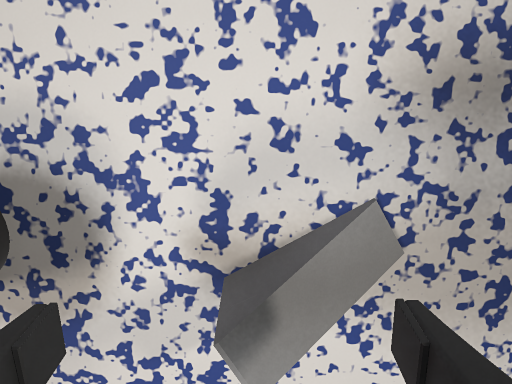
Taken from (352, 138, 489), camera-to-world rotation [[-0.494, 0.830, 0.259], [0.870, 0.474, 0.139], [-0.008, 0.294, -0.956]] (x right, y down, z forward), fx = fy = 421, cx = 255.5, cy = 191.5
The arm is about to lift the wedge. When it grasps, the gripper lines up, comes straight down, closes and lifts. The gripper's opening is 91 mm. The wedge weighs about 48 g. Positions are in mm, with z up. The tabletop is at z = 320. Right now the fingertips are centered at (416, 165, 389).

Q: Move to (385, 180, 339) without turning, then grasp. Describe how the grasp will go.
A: The fingers miss it, and close on air.

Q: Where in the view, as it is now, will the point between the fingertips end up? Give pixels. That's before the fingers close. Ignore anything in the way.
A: (311, 199)

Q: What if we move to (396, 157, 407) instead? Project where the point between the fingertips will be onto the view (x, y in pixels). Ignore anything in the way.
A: (233, 288)

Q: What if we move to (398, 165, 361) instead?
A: (259, 233)

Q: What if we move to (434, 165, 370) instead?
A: (205, 332)

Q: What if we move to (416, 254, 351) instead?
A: (434, 366)

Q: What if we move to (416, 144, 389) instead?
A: (158, 292)
